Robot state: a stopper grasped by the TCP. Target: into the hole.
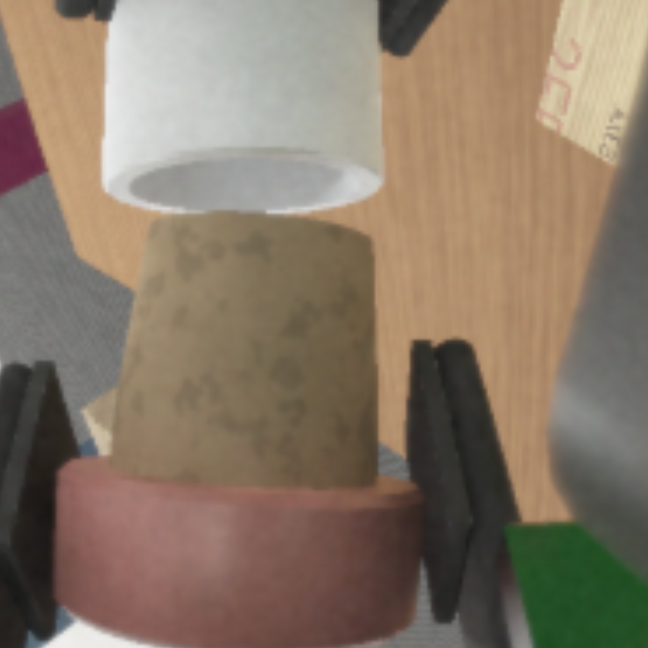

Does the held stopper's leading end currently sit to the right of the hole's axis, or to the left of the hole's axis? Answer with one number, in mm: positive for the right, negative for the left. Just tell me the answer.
1.9

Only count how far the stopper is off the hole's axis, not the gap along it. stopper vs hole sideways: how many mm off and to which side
1.9 mm, right

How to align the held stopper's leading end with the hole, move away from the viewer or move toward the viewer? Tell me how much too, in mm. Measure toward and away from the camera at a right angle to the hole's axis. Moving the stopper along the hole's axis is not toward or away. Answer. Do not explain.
away, 13.8 mm

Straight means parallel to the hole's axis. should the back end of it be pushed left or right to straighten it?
right

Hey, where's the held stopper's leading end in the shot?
[261, 235]

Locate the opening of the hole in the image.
[243, 188]

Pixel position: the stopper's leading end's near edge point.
[262, 212]

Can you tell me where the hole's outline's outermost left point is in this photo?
[128, 191]

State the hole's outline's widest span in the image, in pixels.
231 px

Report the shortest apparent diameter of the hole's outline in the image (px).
54 px

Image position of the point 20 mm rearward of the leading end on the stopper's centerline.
[246, 429]

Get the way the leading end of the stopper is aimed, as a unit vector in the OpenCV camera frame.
[0.07, -1.00, -0.06]

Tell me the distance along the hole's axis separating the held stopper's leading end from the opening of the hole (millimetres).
8.4 mm

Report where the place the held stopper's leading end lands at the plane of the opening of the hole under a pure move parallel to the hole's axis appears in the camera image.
[260, 157]

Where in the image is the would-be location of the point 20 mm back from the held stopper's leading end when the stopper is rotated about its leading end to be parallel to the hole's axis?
[264, 430]

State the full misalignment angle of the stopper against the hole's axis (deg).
5°
